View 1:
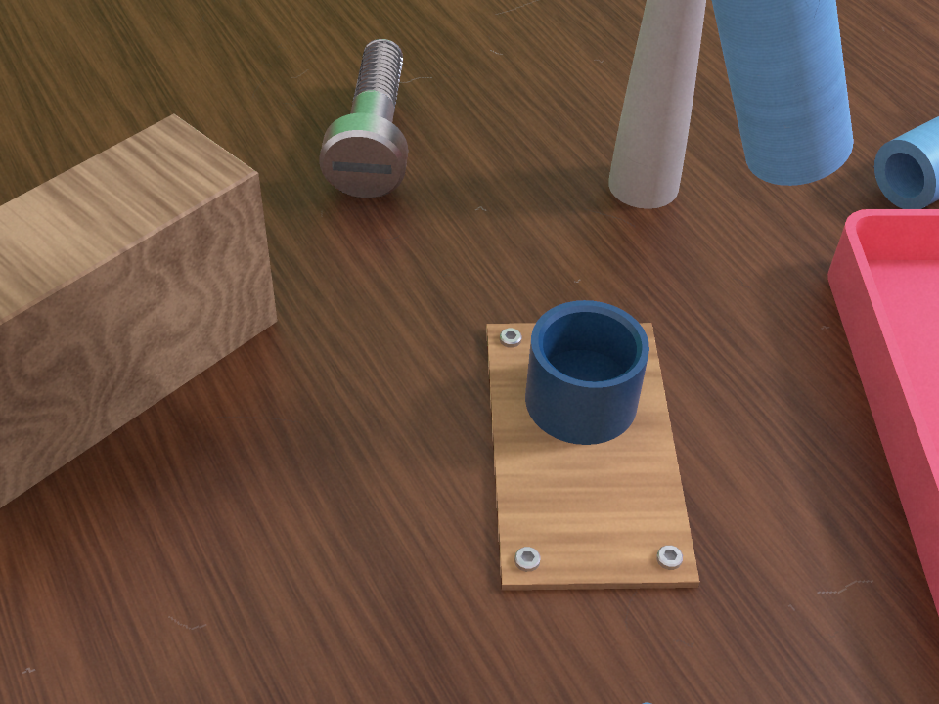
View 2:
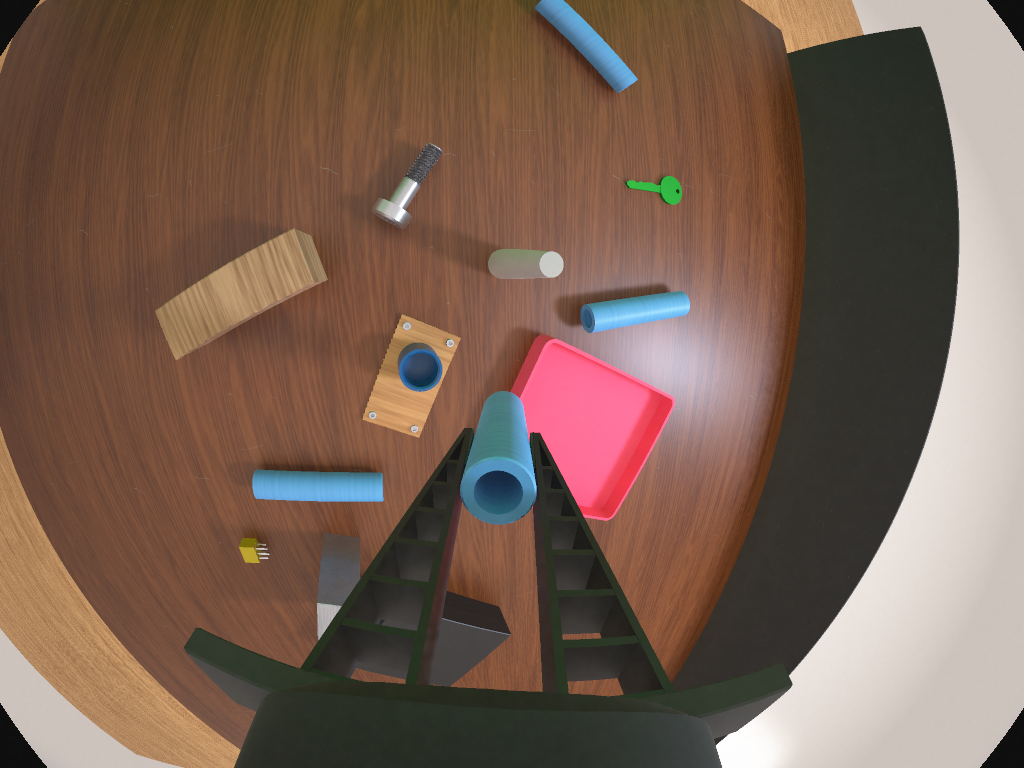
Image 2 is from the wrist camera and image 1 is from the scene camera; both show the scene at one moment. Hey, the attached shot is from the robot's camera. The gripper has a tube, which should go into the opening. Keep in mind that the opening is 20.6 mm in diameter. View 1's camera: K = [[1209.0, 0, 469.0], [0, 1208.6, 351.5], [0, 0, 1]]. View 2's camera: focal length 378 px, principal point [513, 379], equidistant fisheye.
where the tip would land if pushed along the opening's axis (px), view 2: [478, 382]
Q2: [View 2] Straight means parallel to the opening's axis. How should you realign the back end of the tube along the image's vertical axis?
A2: Tilt it down
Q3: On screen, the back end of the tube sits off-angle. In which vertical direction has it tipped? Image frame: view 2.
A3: Up
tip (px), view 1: [798, 148]
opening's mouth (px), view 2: [420, 370]
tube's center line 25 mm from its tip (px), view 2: [502, 425]
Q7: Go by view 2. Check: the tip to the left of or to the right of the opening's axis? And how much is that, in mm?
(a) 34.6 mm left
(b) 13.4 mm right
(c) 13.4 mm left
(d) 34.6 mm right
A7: d
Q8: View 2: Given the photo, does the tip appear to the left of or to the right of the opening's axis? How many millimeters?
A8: 34.6 mm right
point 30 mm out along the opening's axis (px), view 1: [605, 241]
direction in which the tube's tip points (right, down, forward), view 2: [-0.01, -0.16, 0.99]
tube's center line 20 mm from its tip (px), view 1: [784, 66]
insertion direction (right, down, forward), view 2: [-0.33, -0.29, 0.90]
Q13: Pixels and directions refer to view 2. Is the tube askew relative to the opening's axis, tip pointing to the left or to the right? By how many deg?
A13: 18 degrees right
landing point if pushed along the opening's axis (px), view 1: [747, 322]
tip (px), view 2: [503, 411]
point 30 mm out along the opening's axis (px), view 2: [426, 386]
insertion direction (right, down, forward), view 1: [-0.03, 0.67, 0.74]
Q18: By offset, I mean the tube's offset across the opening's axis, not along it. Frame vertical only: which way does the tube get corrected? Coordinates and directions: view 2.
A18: Toward the top
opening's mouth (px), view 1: [590, 342]
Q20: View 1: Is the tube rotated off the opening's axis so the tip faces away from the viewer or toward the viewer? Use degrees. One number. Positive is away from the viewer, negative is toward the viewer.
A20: +7
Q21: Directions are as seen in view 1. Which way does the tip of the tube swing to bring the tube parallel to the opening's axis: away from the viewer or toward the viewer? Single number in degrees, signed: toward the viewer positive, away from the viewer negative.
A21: +7
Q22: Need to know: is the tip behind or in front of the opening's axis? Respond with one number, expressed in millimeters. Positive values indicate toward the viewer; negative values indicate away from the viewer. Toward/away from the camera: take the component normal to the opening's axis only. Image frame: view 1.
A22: -16.1
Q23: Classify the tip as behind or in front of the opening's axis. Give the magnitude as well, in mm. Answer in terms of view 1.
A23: 16.1 mm behind
